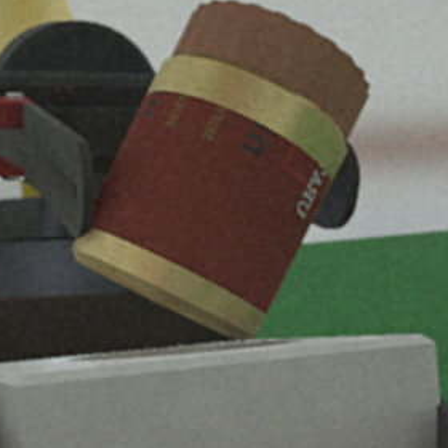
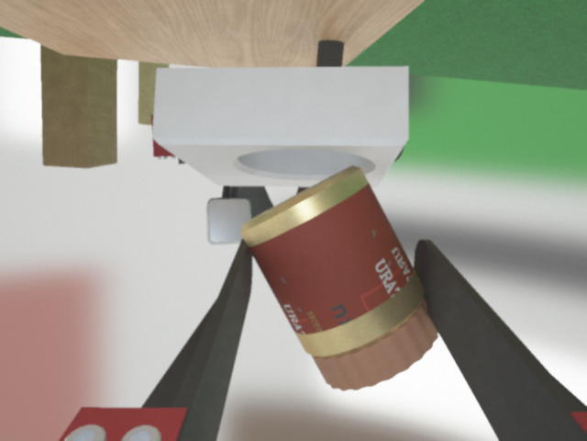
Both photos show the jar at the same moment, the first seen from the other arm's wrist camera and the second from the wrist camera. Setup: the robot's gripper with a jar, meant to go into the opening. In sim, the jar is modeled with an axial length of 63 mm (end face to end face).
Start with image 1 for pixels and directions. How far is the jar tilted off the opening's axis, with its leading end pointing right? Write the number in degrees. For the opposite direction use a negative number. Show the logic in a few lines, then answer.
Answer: Leading end at (159, 301)
50 mm back along its center line: (254, 108)
If it were straight, that would be at (140, 88)
The difference has a component of 111.1 px right
At about 4.3 px/mm, that's 111.1 / 4.3 = 25.8 mm
Its rear end leans asin(25.8 / 50) = 31° that way, so its leading end points left
Answer: -31
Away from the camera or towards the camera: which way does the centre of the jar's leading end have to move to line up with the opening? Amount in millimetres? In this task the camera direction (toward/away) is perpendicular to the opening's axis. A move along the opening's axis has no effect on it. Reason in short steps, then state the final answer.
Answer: Image 1: leading end at (159, 301), opening at (182, 350)
Image 2: leading end at (297, 194), opening at (303, 167)
Let g be the gap along the axis, d the offset away from image 1's camera, and s the offset to the right in image 1
s ≈ -4.4 mm
In image 1 it looks 11.9 mm out along the axis: 1.0 g + 0.03 d = 11.9
In image 2 it looks -1.9 mm across the axis (right is positive): 0.3 d + 0.95 s = -1.9
Solving: g = 11.7 mm, d = 7.6 mm
Answer: towards, 7.6 mm
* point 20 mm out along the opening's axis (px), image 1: (174, 261)
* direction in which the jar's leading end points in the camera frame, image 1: [-0.44, 0.90, 0.04]
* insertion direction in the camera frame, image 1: [0.09, 1.00, 0.01]
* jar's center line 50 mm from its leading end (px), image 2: (363, 318)
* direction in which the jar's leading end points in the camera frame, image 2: [-0.47, -0.88, -0.06]
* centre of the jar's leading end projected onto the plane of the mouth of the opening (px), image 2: (298, 162)
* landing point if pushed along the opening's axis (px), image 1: (163, 350)
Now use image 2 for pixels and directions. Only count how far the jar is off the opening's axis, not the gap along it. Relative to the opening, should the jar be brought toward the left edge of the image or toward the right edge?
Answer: It should be brought toward the right edge.
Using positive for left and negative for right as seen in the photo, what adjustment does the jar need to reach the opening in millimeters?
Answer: -2.0 mm
